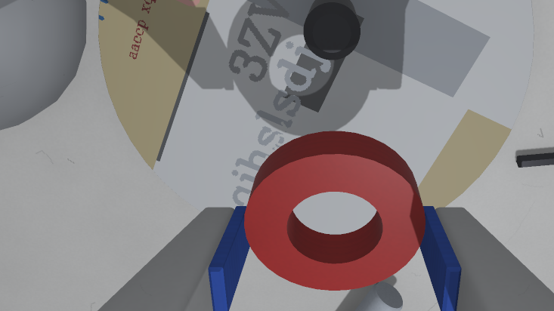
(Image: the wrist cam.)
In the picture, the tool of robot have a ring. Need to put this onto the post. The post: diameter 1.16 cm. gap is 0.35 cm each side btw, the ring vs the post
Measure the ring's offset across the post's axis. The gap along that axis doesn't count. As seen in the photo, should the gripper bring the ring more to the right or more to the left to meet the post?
It should bring it more to the left.

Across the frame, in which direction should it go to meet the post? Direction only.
left

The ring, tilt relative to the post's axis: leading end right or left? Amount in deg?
0.0°

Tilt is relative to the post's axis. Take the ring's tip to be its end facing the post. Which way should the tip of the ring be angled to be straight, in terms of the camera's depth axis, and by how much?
Away from the camera, 5.9°

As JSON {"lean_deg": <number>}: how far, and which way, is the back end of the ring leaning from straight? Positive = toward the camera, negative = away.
{"lean_deg": -5.9}

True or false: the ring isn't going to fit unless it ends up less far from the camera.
True

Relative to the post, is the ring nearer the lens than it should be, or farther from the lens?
Farther
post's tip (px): (331, 33)
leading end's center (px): (334, 201)
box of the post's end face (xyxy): [312, 14, 350, 52]
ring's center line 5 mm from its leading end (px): (334, 217)
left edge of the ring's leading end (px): (252, 200)
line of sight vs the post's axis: 10.5°
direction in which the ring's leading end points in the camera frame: [0.00, -0.50, 0.87]

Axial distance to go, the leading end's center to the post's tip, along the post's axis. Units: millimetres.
Unclear when looking along the axis: roughly 1 to 12 mm. A look from the side would help.
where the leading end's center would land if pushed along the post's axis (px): (334, 179)
